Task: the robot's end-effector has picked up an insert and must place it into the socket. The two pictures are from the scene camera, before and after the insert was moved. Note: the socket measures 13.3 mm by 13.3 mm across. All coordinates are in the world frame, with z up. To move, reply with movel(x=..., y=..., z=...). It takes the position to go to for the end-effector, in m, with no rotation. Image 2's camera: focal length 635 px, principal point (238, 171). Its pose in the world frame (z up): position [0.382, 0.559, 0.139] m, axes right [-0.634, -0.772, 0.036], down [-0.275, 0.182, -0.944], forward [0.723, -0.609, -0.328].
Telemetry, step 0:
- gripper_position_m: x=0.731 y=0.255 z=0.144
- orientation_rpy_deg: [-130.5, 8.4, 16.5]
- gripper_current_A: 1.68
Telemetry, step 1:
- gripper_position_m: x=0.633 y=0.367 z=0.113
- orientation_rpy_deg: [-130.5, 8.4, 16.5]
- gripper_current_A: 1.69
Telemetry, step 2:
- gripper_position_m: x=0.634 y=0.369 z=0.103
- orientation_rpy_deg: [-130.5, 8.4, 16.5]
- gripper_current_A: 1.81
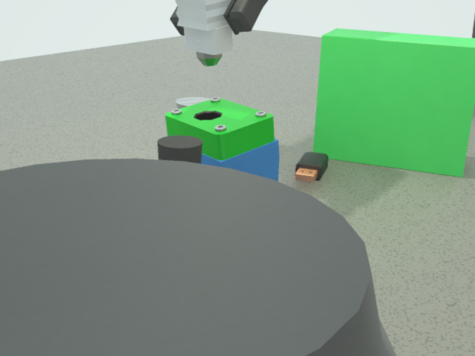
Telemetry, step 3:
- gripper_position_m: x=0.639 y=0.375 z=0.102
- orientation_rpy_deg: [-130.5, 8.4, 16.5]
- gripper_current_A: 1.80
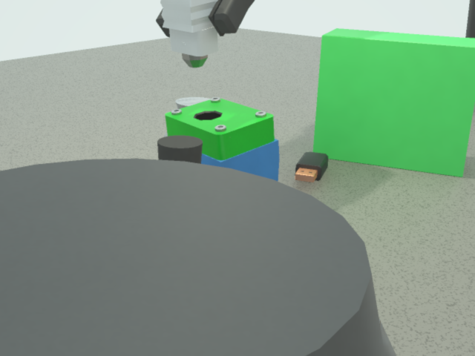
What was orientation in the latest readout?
[-130.5, 8.4, 16.5]
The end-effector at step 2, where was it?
x=0.634 y=0.369 z=0.103
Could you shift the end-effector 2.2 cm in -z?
movel(x=0.639, y=0.375, z=0.080)
